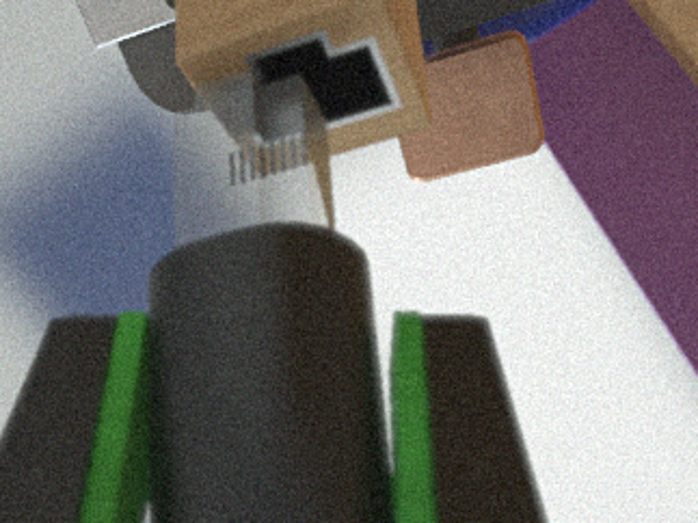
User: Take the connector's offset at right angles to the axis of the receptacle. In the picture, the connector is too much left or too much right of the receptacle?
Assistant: Too much left
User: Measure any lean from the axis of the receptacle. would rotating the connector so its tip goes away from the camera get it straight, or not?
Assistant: yes
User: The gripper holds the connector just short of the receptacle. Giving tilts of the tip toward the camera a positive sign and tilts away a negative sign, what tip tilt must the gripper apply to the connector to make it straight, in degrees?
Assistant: -2.3°
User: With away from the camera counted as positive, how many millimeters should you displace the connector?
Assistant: -2 mm
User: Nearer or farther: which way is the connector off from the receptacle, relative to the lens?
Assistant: Farther
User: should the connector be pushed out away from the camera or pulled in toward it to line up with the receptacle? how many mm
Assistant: pulled in toward the camera, 2 mm
